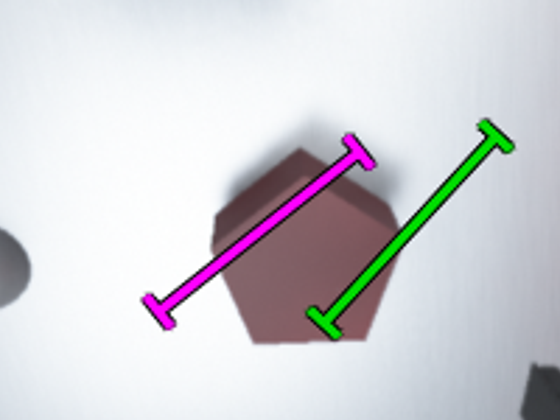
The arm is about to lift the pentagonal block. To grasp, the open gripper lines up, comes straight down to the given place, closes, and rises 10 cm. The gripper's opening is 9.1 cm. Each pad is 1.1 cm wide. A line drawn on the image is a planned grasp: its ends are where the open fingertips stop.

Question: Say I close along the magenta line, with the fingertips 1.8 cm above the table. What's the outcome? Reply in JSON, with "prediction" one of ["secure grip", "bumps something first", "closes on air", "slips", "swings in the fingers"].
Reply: {"prediction": "secure grip"}
